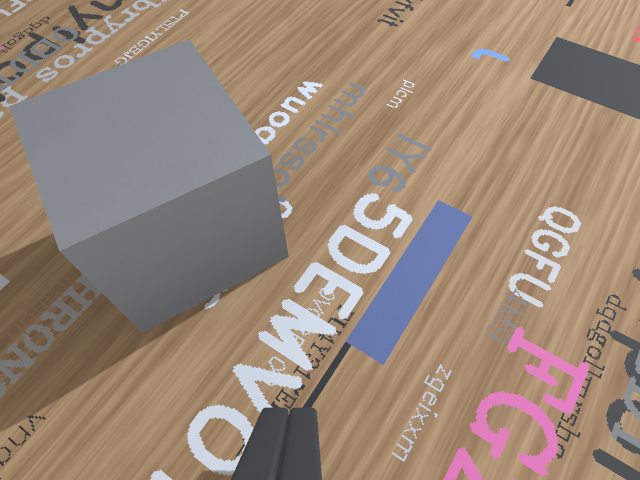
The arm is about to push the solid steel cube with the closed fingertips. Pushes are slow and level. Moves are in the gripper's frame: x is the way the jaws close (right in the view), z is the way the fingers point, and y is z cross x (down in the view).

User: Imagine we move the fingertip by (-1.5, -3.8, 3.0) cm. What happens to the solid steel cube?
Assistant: It slides, and turns counterclockwise by about 15° (seen from above).
